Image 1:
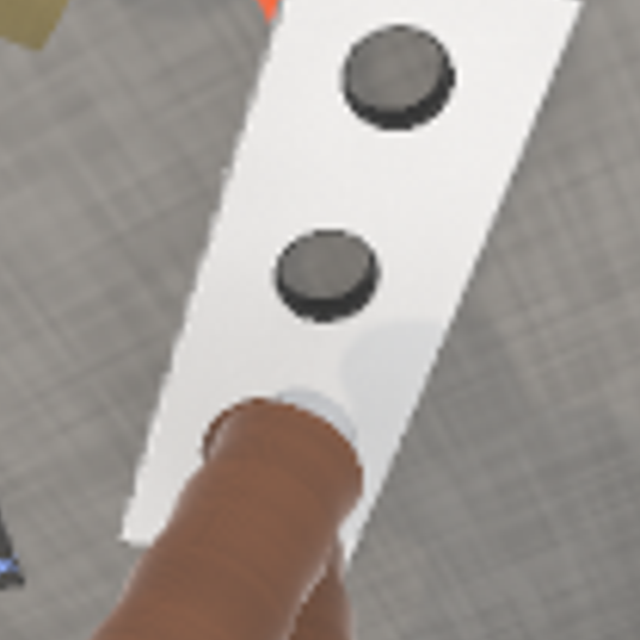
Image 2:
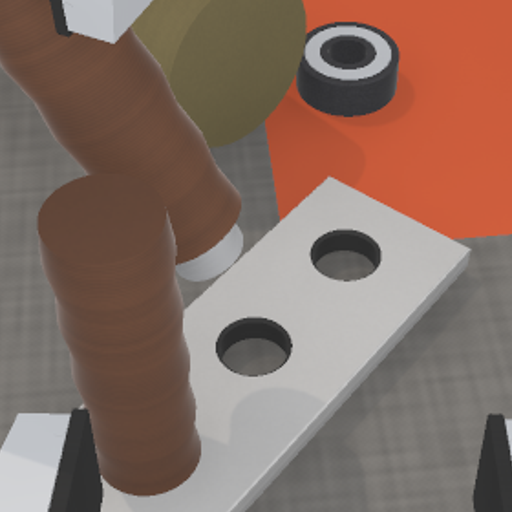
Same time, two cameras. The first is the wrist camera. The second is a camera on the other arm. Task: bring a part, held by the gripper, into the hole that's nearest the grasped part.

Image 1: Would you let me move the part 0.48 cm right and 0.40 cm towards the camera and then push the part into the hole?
Not yet. Tilt the part's tail end 25 degrees right, pivoting on its tip. Then make that move, and guide it straight in.
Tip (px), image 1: (310, 428)
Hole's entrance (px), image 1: (327, 276)
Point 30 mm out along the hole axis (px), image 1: (354, 416)
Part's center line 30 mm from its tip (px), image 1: (203, 618)
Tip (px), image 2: (211, 254)
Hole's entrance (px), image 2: (253, 346)
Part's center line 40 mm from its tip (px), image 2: (57, 28)
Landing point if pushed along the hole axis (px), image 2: (220, 360)
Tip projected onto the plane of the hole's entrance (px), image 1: (293, 311)
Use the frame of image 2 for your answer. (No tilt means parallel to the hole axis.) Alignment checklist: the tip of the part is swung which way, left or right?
right
